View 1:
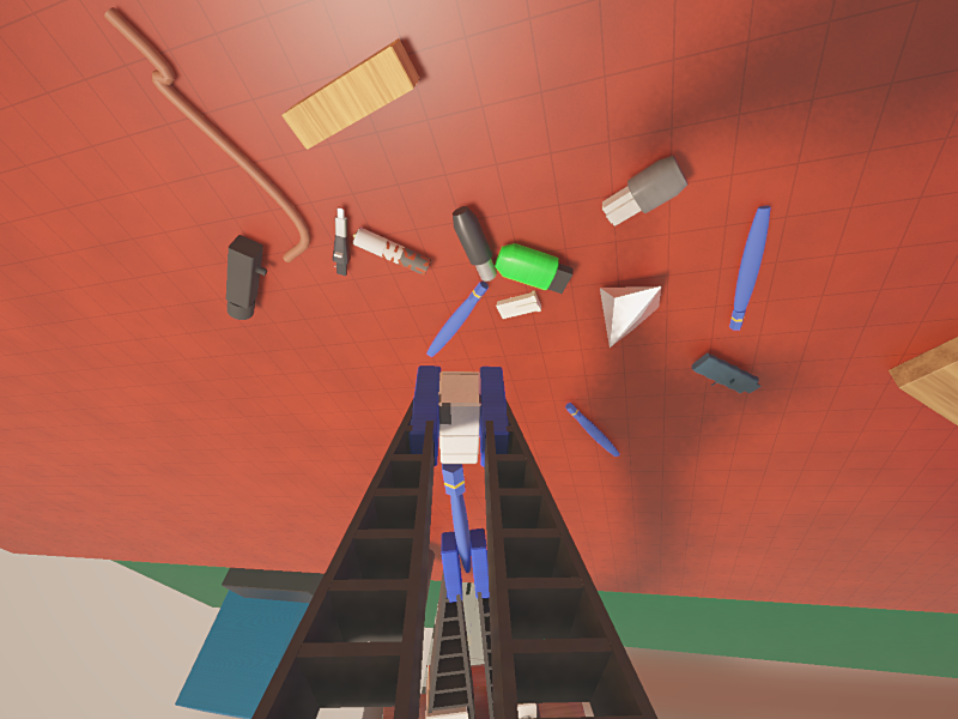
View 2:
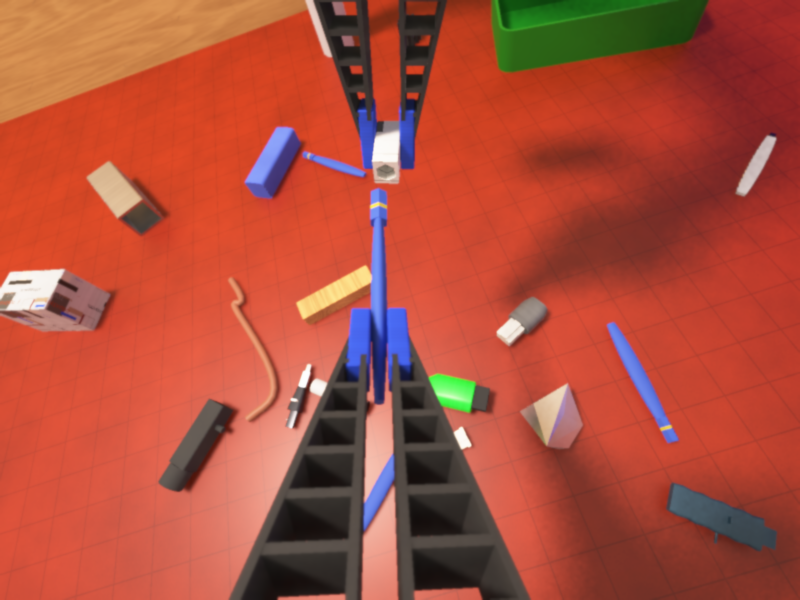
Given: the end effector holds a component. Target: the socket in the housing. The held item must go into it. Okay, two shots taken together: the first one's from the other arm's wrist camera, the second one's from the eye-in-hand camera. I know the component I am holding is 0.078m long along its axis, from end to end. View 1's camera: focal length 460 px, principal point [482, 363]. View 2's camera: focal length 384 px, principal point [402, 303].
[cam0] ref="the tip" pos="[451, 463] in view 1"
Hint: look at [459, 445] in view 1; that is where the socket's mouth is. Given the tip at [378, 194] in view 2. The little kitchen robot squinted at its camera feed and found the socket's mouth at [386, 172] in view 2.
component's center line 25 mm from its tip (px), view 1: [458, 504]
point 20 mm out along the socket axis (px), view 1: [459, 483]
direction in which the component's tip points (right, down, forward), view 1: [-0.03, -0.70, -0.72]
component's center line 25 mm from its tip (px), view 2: [378, 248]
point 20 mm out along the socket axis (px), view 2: [382, 211]
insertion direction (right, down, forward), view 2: [0.04, -0.87, 0.49]
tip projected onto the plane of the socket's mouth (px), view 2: [380, 174]
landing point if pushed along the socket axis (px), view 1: [451, 442]
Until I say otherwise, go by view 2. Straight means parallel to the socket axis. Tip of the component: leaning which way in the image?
Left
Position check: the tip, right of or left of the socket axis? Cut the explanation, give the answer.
left
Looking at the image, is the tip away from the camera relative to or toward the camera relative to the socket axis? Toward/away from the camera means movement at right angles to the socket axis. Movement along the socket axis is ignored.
away
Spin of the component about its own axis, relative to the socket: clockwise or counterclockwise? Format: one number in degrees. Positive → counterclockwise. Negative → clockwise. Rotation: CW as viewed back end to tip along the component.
-4
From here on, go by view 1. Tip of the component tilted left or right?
Left
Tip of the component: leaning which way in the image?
Left
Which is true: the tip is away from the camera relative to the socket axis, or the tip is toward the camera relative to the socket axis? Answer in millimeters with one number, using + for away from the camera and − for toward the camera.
1.1
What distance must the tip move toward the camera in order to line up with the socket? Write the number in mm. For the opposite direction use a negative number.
1.1
